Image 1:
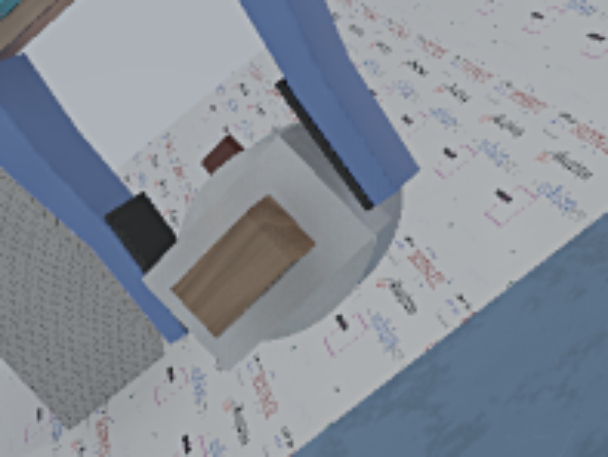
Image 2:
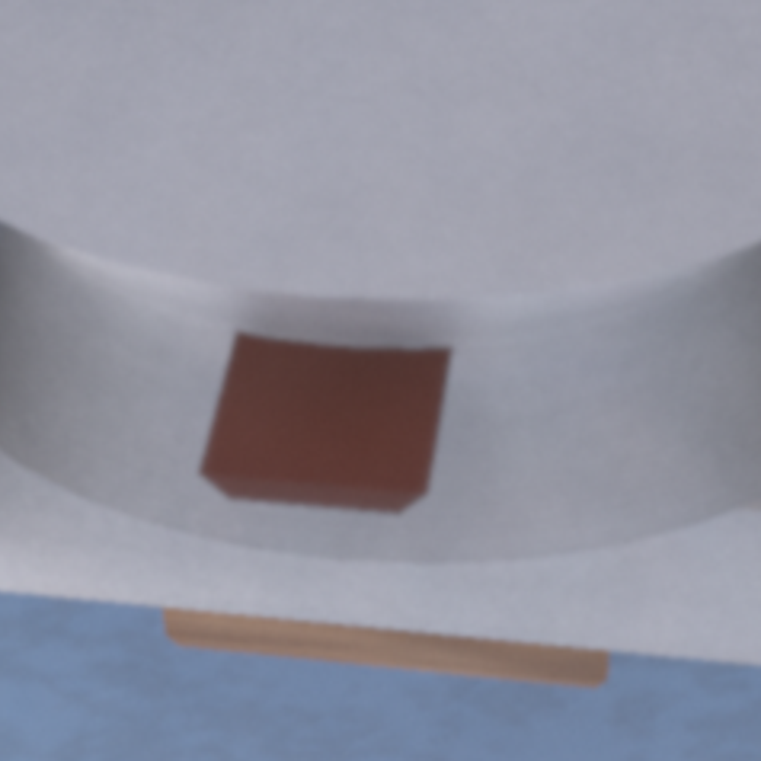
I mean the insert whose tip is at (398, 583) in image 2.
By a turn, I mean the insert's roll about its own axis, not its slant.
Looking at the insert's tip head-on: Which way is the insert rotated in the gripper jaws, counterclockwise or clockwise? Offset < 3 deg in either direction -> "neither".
Counterclockwise
